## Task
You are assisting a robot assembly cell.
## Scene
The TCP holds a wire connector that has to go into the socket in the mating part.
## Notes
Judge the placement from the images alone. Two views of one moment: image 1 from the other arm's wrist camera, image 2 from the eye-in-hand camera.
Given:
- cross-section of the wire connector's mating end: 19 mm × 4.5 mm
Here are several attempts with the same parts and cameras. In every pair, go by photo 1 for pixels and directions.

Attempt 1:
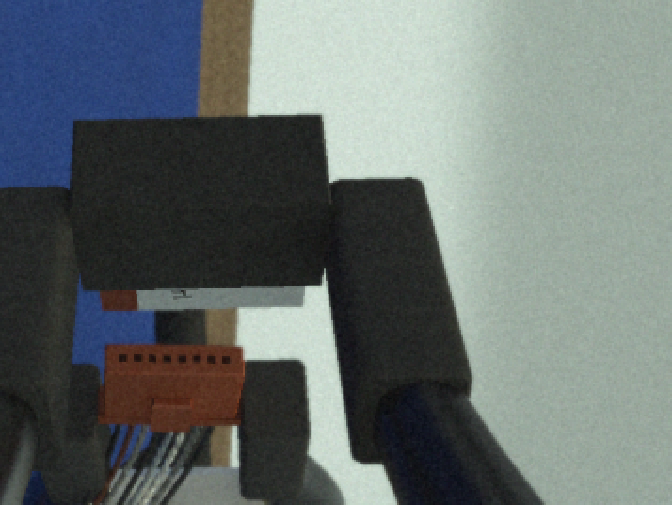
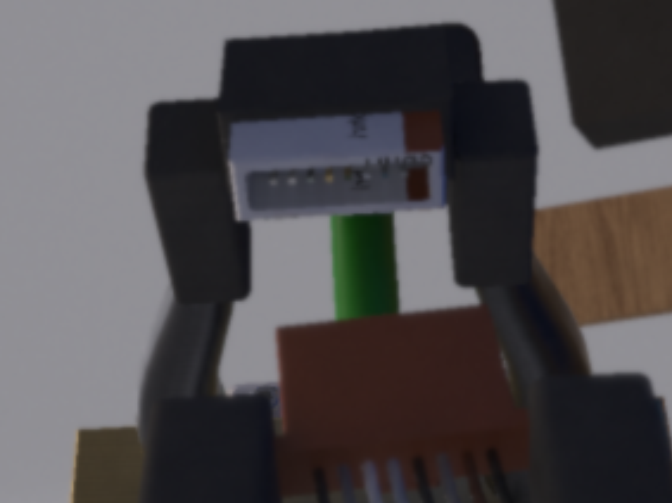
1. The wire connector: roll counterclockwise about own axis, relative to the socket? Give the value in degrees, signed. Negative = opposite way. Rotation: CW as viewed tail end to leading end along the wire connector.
0
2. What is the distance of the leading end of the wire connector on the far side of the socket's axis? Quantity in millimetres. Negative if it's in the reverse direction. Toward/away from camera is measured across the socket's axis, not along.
+4
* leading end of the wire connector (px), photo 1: [174, 358]
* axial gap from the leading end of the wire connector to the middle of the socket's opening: 29 mm

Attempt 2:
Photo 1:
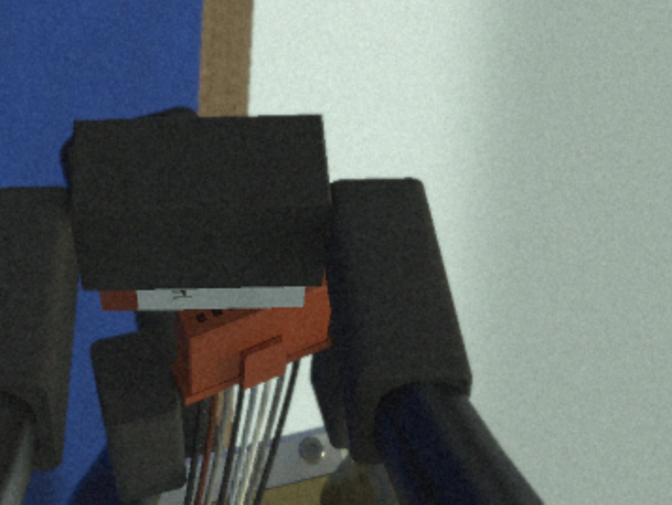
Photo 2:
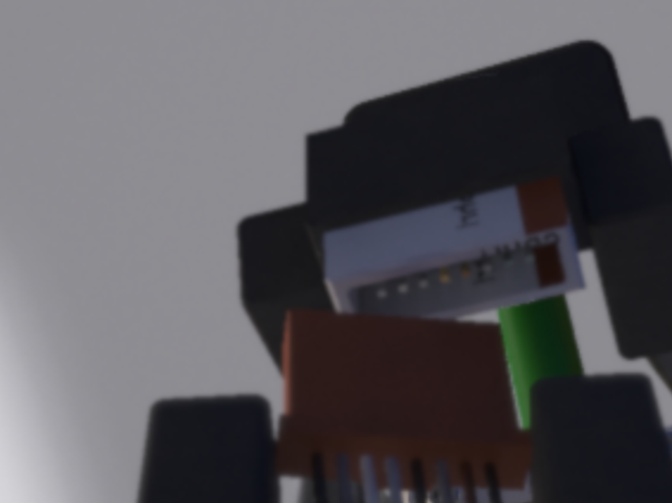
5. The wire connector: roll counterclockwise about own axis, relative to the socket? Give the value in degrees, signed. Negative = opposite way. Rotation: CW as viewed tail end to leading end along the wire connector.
-22
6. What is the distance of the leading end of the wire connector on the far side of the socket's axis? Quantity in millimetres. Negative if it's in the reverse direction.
0
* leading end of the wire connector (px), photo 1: [255, 296]
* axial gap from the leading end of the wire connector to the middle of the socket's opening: 5 mm

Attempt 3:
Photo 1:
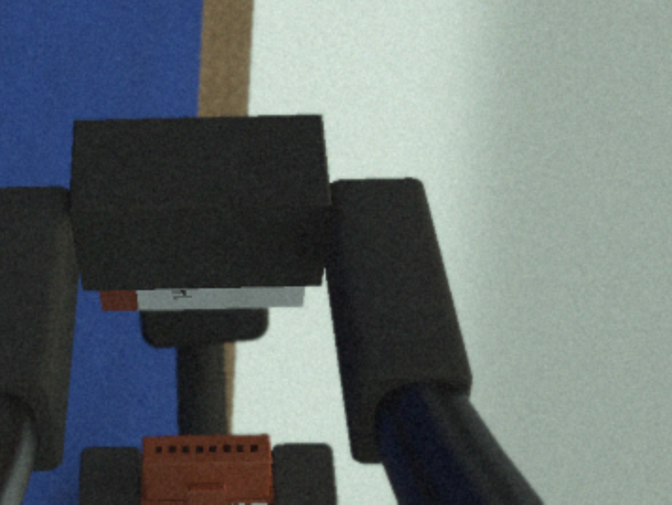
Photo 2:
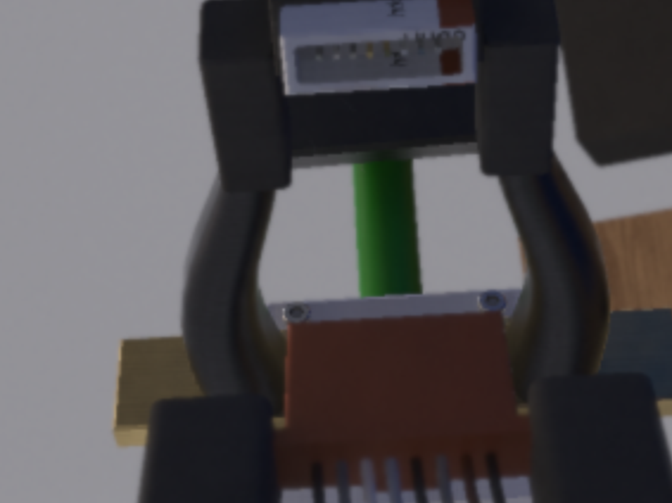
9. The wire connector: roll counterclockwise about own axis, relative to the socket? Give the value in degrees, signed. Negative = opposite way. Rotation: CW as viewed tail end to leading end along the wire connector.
0
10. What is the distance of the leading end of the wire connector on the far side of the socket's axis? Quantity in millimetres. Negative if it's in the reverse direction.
0
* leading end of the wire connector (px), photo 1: [206, 449]
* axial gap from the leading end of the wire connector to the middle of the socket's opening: 50 mm
